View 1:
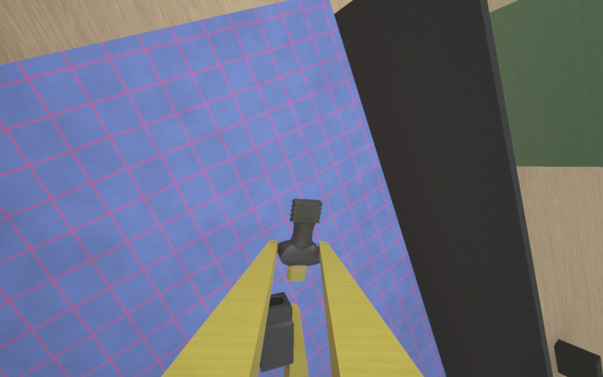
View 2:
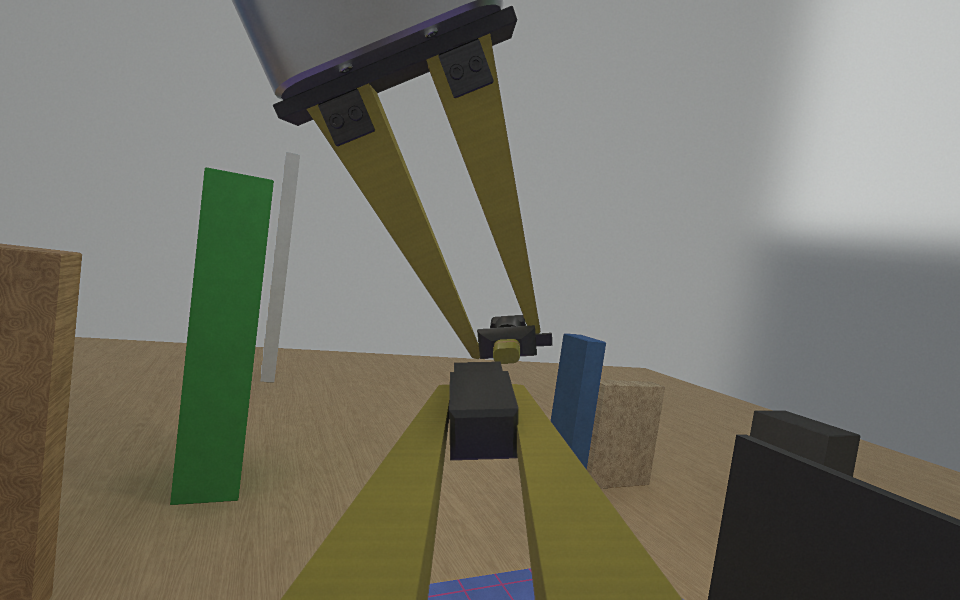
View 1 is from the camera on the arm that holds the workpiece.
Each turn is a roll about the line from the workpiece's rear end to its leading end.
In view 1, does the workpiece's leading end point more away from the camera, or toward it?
Away
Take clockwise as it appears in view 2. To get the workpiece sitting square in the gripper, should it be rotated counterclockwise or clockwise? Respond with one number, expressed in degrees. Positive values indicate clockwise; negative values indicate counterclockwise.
-16
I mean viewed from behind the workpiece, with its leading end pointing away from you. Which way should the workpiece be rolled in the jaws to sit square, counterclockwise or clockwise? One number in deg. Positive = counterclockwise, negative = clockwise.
-16
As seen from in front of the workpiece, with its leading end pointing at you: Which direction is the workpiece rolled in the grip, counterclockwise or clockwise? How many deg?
Clockwise, 16°
